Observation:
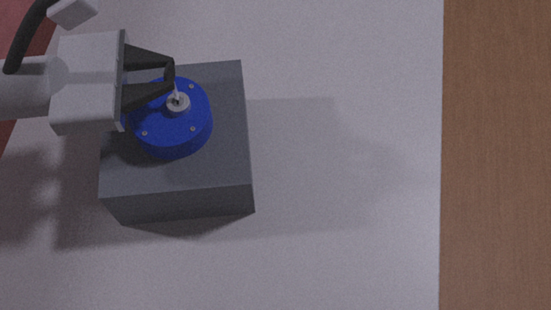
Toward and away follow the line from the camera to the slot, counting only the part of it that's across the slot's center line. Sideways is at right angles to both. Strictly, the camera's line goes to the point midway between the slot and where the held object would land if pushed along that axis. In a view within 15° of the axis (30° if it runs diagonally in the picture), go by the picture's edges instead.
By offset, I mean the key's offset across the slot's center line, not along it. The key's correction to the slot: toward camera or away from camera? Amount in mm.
Toward camera, 2 mm.
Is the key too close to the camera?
No.
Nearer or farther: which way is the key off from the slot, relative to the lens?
Farther
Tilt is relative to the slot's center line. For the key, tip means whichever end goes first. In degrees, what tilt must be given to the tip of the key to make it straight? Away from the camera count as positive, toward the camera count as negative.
+4.2°
